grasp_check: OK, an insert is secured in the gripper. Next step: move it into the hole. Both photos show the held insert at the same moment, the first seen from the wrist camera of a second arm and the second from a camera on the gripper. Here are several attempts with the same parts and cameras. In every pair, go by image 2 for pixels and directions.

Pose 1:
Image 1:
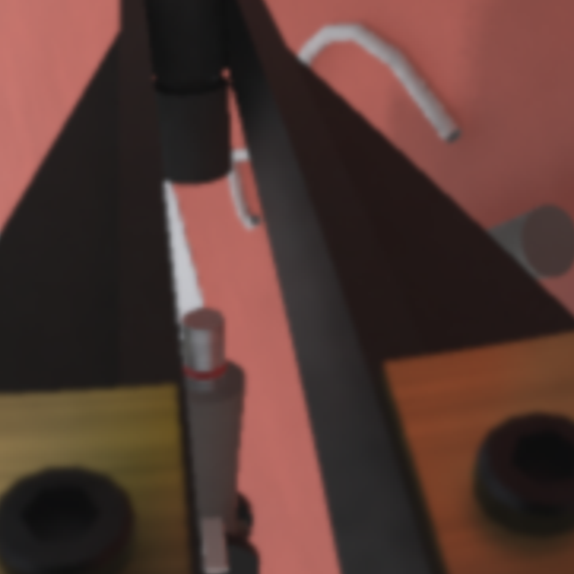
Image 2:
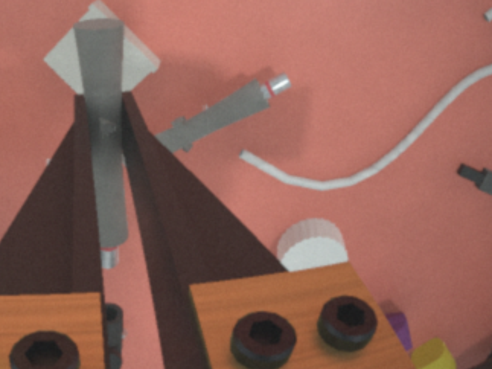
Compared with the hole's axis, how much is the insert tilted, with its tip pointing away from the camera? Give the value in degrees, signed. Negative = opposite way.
0
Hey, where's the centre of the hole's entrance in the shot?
[108, 313]

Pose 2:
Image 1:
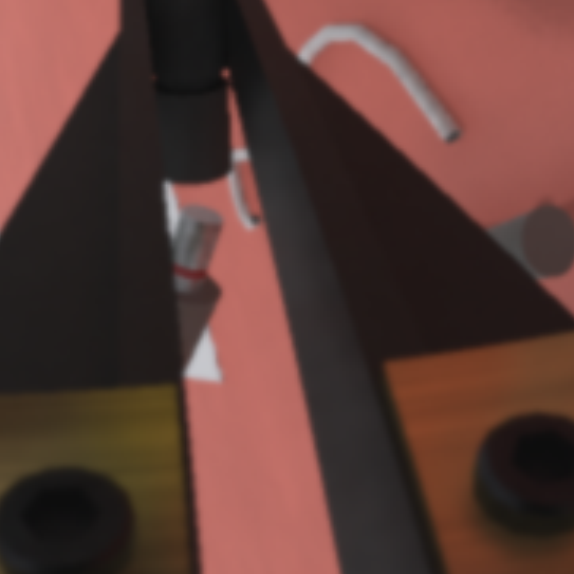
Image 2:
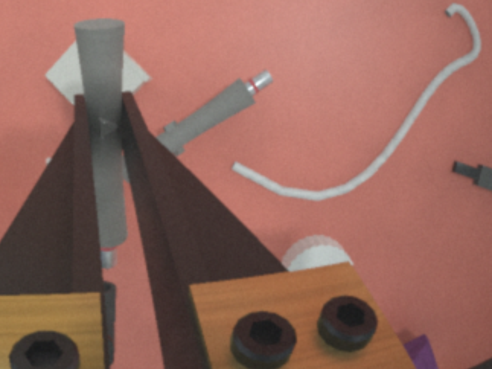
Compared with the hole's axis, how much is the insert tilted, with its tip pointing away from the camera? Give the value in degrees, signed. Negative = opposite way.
+20
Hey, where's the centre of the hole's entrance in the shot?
[99, 287]

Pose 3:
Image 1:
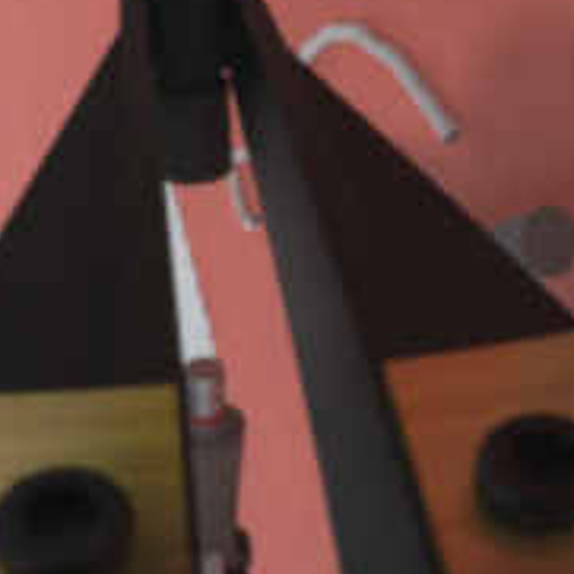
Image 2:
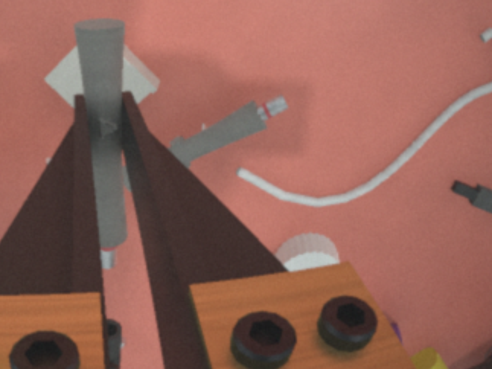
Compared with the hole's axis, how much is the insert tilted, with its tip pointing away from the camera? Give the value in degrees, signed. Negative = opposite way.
0
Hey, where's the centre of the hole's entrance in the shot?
[107, 329]

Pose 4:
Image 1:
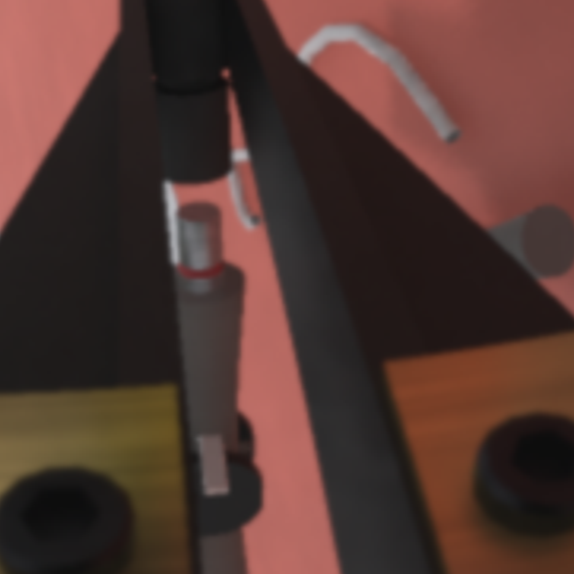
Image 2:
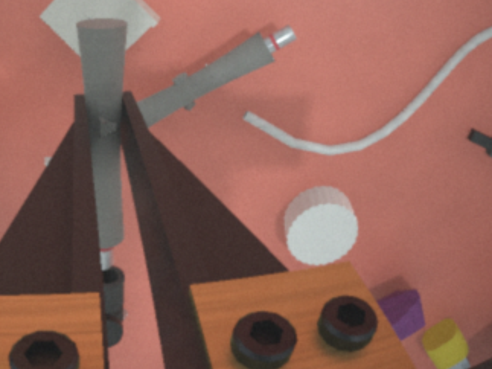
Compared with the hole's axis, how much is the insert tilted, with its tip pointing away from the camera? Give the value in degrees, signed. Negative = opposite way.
0
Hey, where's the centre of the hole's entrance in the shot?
[108, 275]

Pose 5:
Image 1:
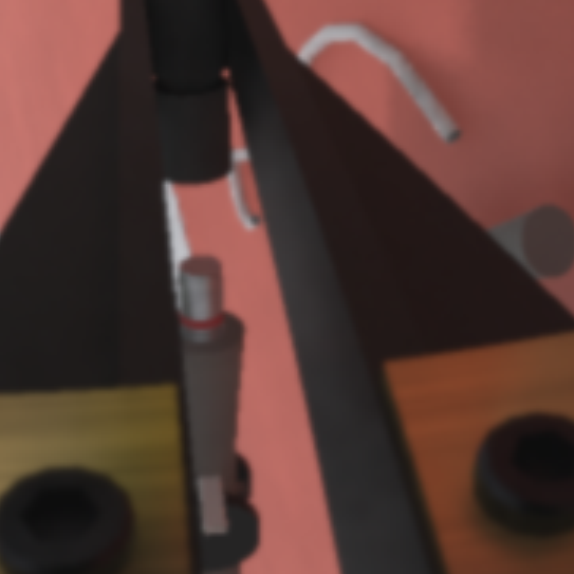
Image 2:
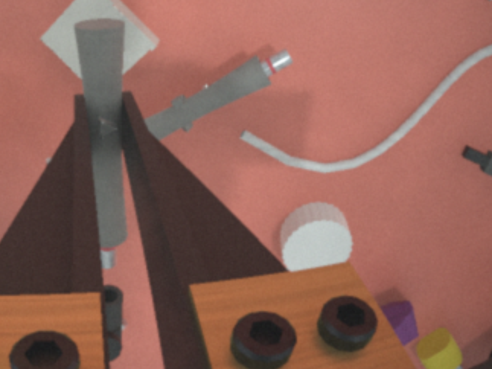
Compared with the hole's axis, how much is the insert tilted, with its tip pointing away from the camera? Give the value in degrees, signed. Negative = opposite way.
0
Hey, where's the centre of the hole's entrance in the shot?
[107, 295]

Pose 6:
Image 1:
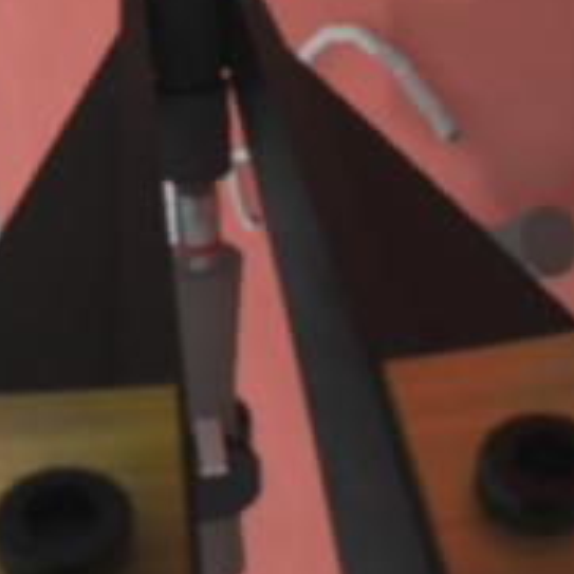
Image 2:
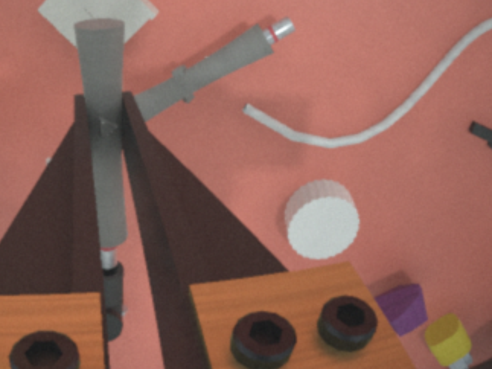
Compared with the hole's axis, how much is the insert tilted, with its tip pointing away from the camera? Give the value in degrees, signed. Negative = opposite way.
0
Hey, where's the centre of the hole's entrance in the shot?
[107, 269]
